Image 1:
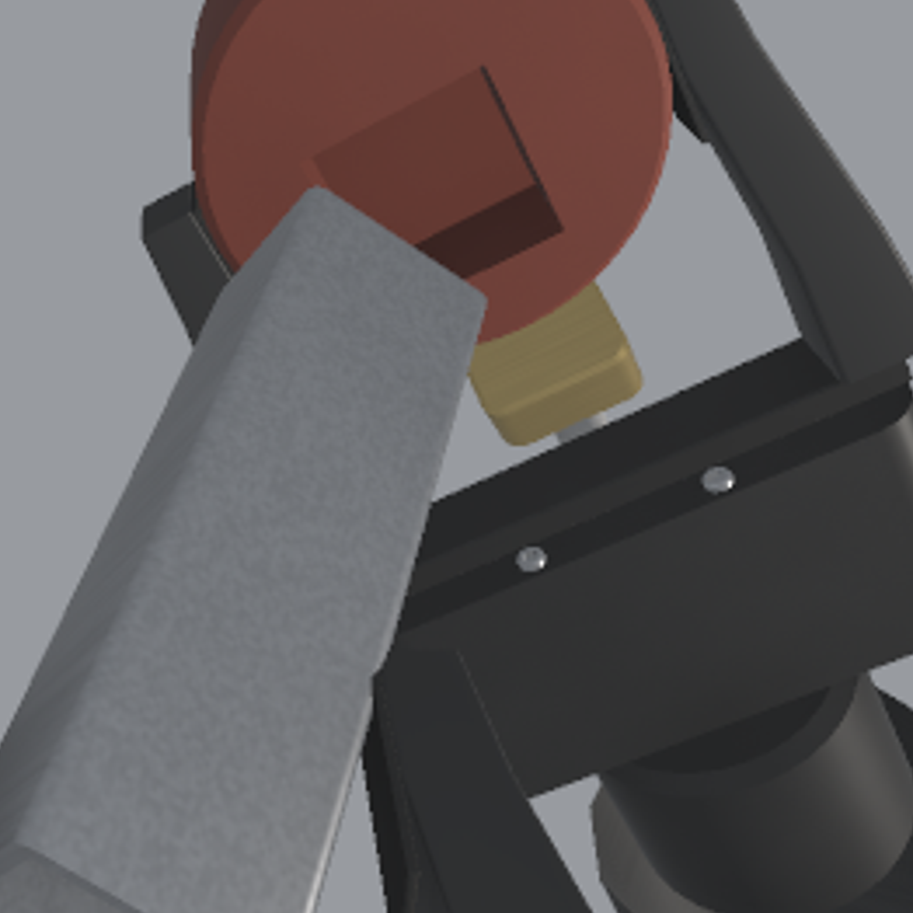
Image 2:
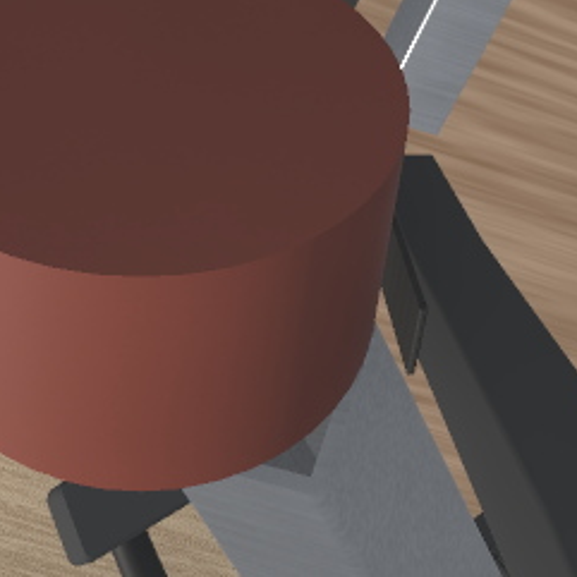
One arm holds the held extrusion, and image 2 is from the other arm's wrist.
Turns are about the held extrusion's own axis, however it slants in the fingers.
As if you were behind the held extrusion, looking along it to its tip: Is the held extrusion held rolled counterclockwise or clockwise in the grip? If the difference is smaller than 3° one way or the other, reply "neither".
clockwise
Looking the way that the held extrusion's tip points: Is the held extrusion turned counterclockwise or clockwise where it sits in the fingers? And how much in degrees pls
27° clockwise
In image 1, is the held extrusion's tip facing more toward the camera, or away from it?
away
